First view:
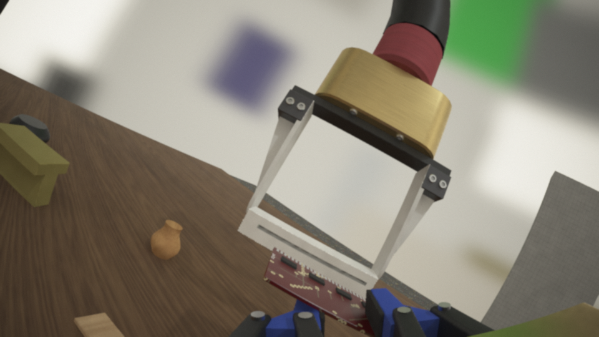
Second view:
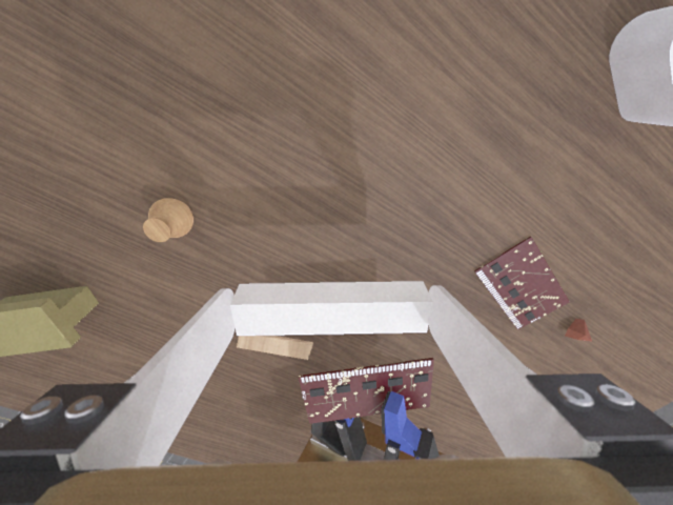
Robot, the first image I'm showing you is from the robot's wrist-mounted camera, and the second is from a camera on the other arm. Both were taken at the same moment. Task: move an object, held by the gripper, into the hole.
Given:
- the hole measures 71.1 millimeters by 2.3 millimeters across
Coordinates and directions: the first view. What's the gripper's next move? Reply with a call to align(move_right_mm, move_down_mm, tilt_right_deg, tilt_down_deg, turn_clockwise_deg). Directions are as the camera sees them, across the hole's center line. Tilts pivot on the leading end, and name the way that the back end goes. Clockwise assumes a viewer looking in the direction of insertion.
align(-13.2, -7.1, -5, -2, -3)
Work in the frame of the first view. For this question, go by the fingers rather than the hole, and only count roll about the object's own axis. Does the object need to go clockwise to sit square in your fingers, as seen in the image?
No
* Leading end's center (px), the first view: [337, 285]
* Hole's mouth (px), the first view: [312, 256]
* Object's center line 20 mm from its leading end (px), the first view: [342, 302]
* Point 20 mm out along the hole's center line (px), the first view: [310, 265]
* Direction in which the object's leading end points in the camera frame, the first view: [0.00, 0.00, 1.00]
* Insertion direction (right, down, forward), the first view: [0.08, 0.04, 1.00]
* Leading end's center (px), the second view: [366, 367]
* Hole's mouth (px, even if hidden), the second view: [337, 324]
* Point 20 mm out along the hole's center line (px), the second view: [337, 354]
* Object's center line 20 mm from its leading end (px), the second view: [368, 392]
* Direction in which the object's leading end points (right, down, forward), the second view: [-0.10, -0.87, -0.49]
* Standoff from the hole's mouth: 29.5 mm
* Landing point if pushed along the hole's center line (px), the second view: [369, 324]
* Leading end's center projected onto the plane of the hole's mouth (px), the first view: [335, 268]
